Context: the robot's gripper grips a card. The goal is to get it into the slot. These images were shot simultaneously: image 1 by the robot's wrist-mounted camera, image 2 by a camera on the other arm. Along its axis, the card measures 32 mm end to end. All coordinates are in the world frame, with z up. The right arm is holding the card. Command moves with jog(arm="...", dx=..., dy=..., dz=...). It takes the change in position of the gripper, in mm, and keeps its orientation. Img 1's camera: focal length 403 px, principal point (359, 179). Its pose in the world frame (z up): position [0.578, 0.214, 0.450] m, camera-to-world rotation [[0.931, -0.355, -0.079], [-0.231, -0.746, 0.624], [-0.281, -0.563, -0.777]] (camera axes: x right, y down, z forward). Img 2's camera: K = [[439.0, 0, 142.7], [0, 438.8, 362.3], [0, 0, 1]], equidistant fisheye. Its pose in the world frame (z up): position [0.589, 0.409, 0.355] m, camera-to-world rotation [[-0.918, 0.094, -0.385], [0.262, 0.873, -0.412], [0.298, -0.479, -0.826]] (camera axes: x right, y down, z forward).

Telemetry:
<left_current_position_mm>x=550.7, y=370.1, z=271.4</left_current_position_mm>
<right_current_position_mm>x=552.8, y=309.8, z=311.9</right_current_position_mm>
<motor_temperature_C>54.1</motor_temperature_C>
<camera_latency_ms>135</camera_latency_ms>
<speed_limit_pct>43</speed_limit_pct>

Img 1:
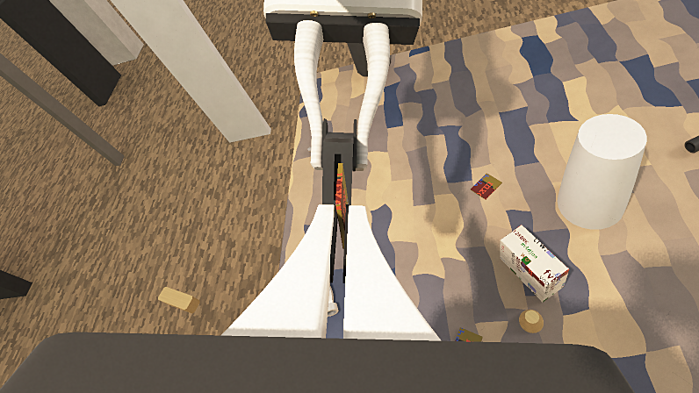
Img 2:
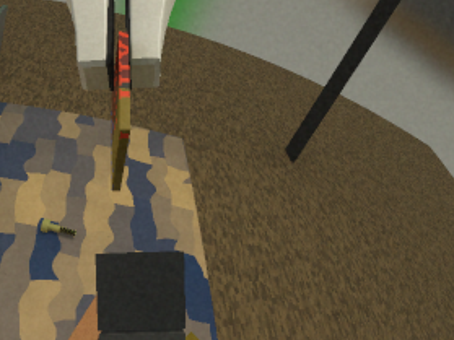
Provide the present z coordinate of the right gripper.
311.9
